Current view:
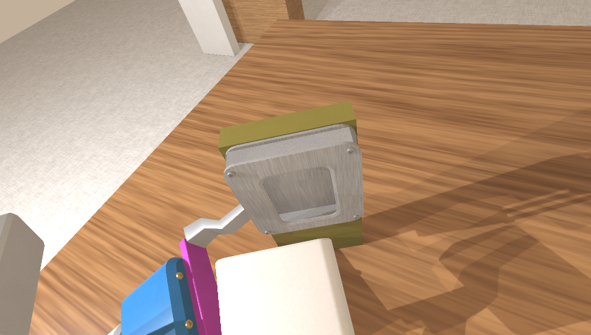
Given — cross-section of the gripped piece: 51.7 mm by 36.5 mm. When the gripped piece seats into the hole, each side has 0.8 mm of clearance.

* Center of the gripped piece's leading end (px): (275, 257)
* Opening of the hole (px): (303, 199)
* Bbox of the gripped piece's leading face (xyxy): [214, 236, 330, 272]
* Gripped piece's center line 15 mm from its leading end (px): (282, 300)
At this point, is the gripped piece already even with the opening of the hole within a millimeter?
No
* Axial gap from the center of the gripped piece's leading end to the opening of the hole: 51.9 mm
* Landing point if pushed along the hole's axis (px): (271, 156)
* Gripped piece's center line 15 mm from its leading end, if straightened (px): (277, 299)
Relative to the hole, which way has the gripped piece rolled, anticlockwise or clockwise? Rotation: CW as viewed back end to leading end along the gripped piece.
Clockwise
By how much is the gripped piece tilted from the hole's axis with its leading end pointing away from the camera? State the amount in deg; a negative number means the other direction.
-16
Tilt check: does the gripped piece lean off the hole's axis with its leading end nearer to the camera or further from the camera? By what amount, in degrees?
16° nearer
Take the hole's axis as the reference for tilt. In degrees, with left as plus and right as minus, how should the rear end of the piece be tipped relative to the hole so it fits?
+7°
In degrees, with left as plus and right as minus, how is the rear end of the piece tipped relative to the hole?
-7°
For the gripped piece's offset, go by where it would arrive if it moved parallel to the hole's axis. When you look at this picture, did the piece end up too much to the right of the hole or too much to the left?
left
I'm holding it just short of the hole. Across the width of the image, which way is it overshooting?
To the left.
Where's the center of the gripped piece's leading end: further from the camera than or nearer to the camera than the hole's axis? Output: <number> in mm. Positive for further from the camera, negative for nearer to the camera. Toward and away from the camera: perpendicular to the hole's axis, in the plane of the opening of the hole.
-41.2
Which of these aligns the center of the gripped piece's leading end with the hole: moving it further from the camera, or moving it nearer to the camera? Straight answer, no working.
Further
